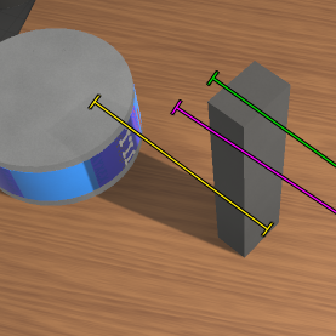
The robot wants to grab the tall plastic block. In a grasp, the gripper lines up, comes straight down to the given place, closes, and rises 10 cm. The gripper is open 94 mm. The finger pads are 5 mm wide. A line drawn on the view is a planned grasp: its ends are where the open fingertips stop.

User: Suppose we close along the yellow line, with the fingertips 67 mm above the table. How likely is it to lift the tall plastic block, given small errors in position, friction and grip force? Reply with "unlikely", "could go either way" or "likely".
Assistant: unlikely
